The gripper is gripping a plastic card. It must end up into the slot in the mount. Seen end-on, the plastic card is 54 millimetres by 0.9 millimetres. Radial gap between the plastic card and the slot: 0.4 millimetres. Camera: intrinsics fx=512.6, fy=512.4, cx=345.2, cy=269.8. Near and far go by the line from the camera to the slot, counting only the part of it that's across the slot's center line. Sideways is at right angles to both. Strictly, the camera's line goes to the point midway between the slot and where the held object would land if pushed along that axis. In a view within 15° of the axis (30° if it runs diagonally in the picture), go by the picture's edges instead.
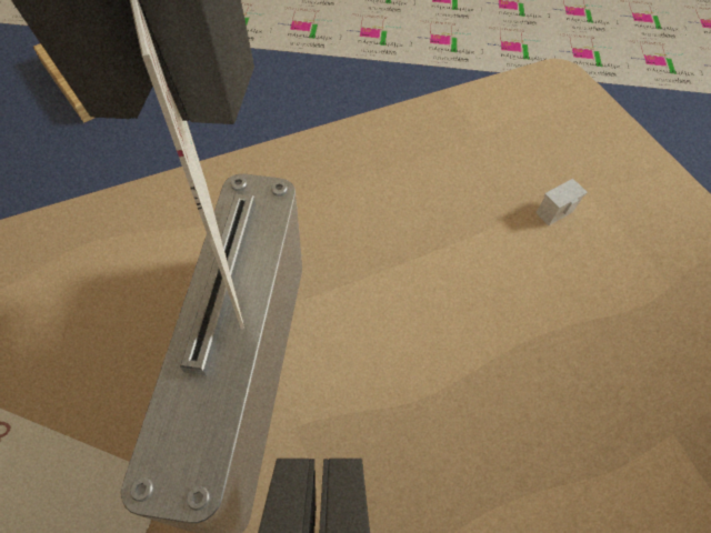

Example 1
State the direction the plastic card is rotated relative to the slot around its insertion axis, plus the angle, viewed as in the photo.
counterclockwise, 27°
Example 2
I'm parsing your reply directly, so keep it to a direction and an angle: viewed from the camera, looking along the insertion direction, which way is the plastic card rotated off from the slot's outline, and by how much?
counterclockwise 27°
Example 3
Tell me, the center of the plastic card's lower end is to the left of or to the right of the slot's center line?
right
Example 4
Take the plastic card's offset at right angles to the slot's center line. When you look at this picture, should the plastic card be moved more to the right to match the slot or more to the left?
left
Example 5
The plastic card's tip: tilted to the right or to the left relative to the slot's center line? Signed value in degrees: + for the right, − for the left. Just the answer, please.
0
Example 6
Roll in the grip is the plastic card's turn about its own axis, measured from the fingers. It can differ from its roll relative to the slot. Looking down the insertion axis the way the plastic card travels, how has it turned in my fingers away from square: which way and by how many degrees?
Counterclockwise, 27 degrees
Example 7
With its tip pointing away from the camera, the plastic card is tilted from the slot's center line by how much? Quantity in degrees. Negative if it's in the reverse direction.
0
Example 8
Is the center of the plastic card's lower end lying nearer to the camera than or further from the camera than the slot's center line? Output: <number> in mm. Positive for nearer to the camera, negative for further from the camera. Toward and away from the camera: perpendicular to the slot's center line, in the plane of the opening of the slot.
-6.4
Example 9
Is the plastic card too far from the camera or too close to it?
Too far from the camera, by 6.4 mm.
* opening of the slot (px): (220, 272)
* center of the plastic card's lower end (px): (222, 250)
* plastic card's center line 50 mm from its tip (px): (180, 123)
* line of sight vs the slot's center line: 33°
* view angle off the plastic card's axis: 35°
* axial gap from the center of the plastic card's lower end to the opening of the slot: 1.1 mm
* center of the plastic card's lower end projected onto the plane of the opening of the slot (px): (223, 252)
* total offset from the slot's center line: 6.9 mm
